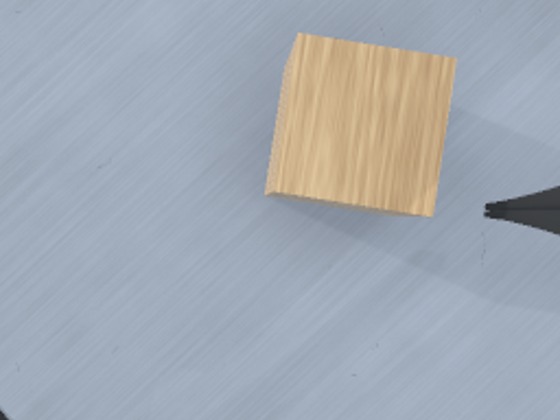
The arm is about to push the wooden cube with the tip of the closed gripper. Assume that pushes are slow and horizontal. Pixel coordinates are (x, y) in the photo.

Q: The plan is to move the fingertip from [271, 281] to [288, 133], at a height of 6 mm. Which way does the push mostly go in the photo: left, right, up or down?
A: up

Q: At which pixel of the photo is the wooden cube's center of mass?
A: [350, 134]

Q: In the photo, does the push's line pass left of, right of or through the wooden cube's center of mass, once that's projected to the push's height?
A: Left of it

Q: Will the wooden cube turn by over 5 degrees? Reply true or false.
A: true
